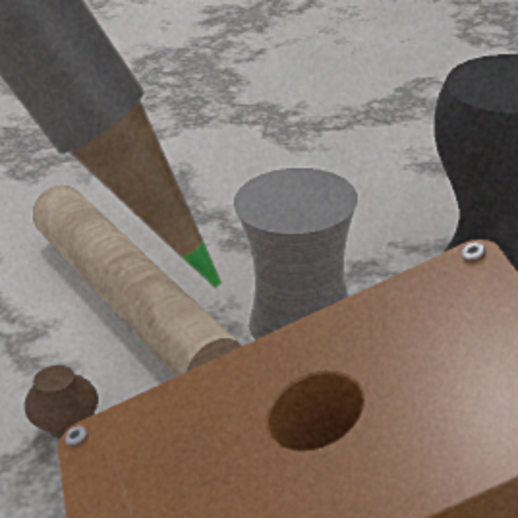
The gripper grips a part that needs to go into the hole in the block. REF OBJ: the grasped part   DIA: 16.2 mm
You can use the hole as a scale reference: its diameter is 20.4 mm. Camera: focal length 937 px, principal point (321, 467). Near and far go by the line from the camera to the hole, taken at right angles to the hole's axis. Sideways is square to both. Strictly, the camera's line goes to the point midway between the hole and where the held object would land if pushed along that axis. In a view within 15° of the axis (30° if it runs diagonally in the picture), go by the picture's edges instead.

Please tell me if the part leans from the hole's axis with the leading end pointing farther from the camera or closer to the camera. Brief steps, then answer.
If it were straight, the part would be seen about 54° from end-on
It's seen about 69° from end-on
Its rear end leans 69 - 54 = 15° farther from the camera, so its leading end points closer to the camera
So: closer
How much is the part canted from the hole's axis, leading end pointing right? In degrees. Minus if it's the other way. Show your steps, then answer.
Leading end at (217, 284)
30 mm back along its center line: (108, 132)
If it were straight, that would be at (137, 134)
The difference has a component of 26.0 px left
At about 6.64 px/mm, that's 26.0 / 6.64 = 3.9 mm
Its rear end leans asin(3.9 / 30) = 7° that way, so its leading end points right
So: 7
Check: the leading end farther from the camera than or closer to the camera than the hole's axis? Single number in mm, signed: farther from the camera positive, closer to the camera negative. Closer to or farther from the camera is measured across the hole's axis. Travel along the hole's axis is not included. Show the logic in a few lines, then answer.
Leading end at (217, 284), hole at (314, 409)
Gap along the axis ≈ 39.3 mm
Pushed straight in, it lands at (293, 427)
Its miss has a component of 5.9 px closer to the camera
Scale that way ≈ 3.49 px/mm
Offset = 5.9 / 3.49 = 1.7 mm
So: -1.7
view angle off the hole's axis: 45°
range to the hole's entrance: 19.1 cm
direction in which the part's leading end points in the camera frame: [0.50, 0.67, 0.55]
